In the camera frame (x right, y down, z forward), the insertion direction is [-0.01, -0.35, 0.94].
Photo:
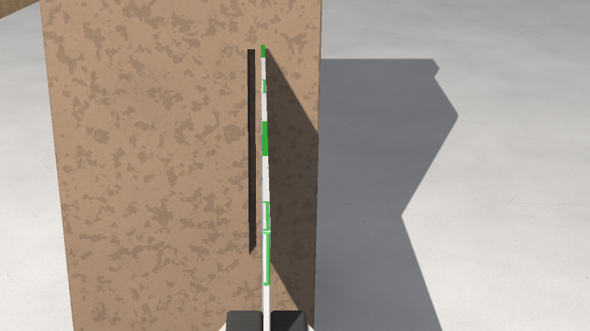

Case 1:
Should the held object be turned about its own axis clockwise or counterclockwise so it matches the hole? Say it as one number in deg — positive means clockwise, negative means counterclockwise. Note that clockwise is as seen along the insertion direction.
0
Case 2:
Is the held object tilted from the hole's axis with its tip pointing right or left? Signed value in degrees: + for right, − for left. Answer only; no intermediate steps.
0
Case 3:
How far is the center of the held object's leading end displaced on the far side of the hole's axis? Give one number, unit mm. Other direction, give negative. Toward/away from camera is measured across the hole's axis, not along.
-2.1
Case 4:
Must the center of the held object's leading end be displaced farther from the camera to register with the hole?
Yes
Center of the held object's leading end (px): (262, 152)
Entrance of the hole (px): (251, 157)
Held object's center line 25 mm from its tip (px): (263, 200)
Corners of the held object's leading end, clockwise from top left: (260, 50), (264, 50), (264, 244), (261, 244)
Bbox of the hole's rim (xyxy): [247, 51, 256, 253]
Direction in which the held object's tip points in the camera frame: [-0.01, -0.35, 0.94]
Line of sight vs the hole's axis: 24 degrees
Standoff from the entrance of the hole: 1.7 mm
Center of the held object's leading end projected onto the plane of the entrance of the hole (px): (262, 149)
